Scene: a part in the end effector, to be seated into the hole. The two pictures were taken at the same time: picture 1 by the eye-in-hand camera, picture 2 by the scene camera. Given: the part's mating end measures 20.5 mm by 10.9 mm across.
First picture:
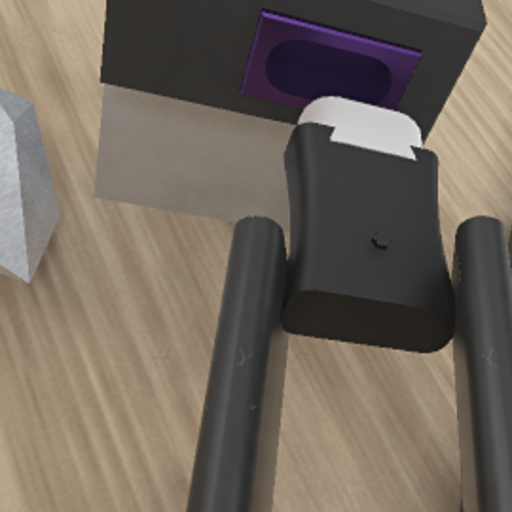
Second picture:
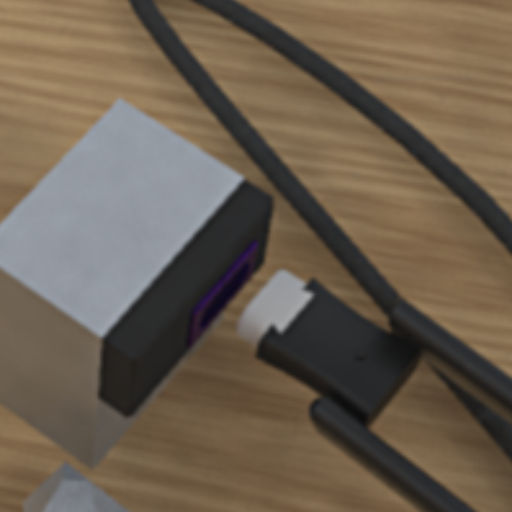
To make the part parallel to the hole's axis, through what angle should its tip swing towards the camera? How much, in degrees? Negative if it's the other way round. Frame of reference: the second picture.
0

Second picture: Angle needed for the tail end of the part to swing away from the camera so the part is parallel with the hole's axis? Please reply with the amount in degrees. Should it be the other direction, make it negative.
0

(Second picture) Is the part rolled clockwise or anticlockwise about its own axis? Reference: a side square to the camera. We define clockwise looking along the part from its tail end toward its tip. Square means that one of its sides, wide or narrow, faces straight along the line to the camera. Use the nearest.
clockwise

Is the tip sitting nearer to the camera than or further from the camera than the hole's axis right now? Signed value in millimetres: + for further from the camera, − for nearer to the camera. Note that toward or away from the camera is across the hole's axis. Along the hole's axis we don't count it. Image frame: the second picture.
7

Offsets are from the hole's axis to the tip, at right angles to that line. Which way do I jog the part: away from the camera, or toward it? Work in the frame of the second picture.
toward

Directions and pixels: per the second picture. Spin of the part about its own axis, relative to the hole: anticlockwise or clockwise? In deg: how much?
1 degree clockwise

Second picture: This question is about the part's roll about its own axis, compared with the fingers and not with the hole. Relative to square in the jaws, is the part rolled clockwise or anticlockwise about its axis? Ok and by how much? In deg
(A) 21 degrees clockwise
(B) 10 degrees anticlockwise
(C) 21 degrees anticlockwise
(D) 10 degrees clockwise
A
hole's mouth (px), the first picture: (329, 76)
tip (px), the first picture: (359, 128)
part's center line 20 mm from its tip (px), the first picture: (365, 219)
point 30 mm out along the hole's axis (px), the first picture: (333, 212)
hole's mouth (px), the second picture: (224, 295)
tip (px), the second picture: (259, 301)
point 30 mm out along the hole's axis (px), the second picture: (328, 364)
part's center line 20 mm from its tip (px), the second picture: (328, 346)
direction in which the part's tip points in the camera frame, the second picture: [-0.76, -0.50, 0.41]
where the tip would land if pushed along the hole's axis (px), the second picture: (238, 287)
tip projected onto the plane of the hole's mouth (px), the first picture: (358, 103)
